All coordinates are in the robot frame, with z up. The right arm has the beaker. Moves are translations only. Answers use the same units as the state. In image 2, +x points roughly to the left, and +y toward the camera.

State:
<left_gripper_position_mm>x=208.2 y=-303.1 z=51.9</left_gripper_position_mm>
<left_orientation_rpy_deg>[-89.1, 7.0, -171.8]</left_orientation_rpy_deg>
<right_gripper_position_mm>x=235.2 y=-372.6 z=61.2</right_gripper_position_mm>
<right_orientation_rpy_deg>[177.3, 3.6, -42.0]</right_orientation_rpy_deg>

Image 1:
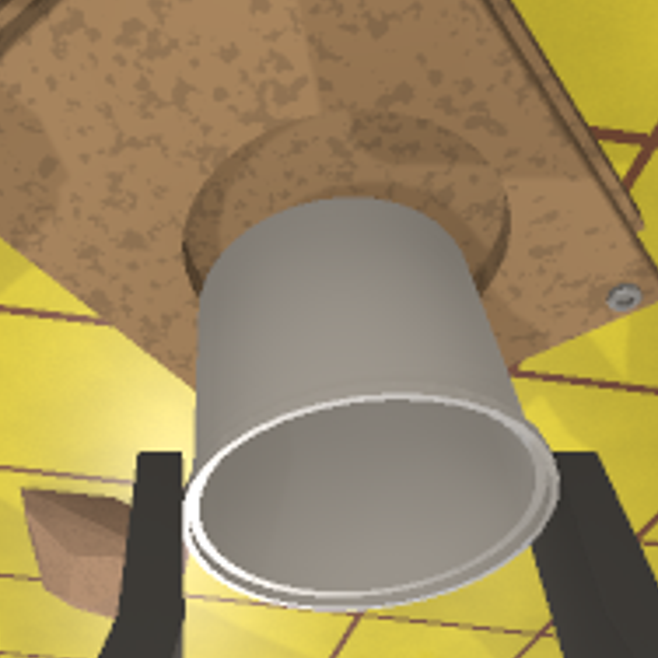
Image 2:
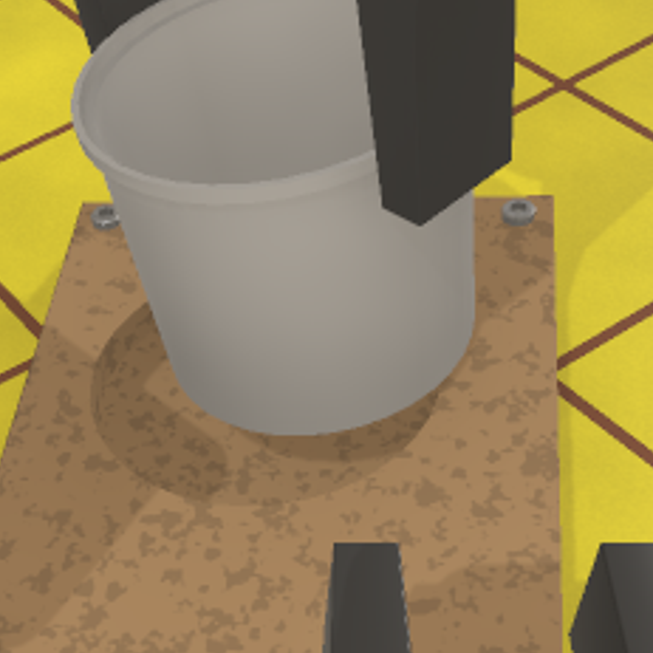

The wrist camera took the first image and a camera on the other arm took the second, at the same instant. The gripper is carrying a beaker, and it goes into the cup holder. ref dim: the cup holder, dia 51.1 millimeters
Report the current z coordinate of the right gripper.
61.2 mm
